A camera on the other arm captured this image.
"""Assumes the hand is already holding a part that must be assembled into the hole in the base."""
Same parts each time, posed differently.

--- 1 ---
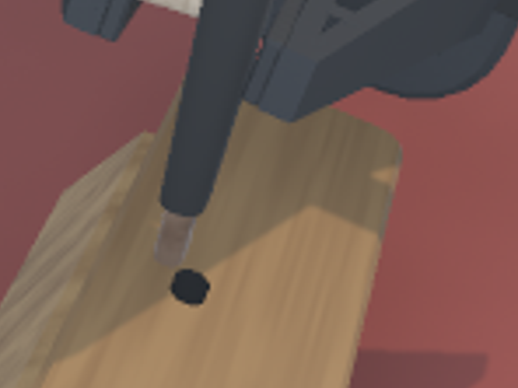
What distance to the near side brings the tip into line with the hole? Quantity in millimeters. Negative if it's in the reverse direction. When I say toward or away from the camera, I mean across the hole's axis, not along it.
2.2
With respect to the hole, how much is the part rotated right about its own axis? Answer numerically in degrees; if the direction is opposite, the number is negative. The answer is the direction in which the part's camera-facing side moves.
-2.0
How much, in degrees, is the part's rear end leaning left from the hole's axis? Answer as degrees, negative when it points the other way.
6.5
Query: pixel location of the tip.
[170, 252]
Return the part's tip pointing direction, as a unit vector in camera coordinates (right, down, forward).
[-0.22, 0.86, 0.46]

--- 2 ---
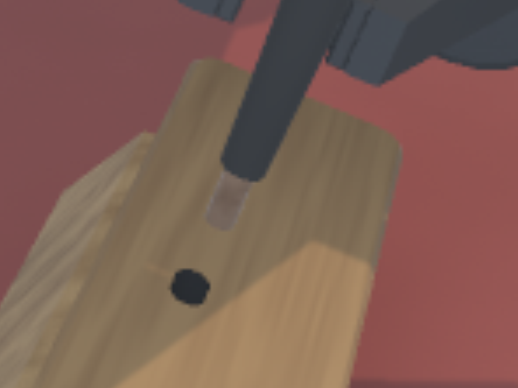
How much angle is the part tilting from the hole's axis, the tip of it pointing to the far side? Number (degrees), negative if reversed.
0.0
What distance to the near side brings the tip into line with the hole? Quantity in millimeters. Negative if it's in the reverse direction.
0.0
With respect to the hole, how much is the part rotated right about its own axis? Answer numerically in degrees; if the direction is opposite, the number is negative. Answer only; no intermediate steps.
0.0
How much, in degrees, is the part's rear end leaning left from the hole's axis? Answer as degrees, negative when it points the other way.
0.0
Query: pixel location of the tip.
[221, 215]
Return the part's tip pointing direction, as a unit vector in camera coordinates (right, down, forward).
[-0.33, 0.82, 0.46]

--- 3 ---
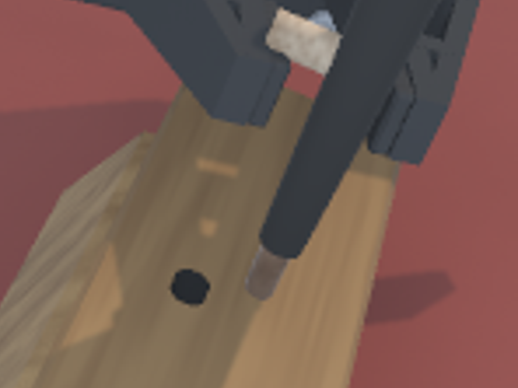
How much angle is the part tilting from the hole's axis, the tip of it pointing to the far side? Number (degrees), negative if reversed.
5.1
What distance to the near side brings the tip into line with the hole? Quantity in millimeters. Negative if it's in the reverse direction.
4.6
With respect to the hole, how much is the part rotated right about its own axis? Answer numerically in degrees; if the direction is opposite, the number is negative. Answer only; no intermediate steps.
-0.3
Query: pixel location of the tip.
[260, 283]
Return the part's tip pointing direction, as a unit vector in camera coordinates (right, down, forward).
[-0.31, 0.78, 0.54]

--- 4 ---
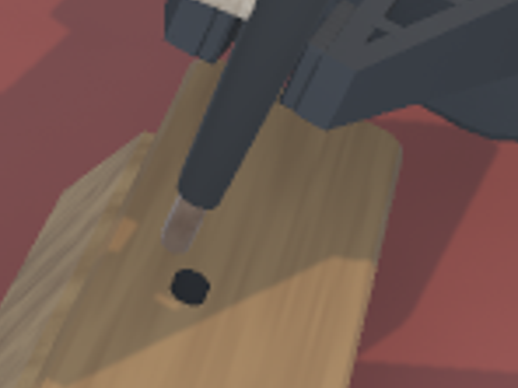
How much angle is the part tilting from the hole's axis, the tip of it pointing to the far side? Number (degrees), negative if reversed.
0.7
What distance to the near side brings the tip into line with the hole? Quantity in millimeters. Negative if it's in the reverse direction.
4.4
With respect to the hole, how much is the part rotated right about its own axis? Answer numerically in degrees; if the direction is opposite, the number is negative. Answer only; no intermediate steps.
5.5
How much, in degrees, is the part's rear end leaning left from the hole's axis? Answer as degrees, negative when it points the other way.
-2.1
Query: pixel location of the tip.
[175, 238]
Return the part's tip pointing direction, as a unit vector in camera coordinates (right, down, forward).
[-0.36, 0.80, 0.48]

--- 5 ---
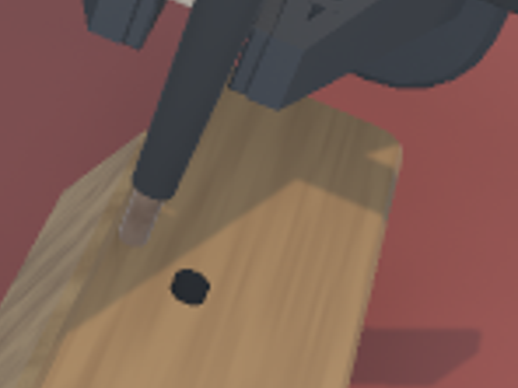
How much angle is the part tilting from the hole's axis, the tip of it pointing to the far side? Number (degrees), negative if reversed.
0.0
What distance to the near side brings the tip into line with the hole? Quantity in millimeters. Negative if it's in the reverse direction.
4.7
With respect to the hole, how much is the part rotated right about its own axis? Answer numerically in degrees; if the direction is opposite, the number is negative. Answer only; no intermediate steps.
0.0
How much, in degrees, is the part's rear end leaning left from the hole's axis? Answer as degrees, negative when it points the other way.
0.0
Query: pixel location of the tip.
[134, 232]
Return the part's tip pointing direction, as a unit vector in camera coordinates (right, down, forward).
[-0.33, 0.82, 0.46]
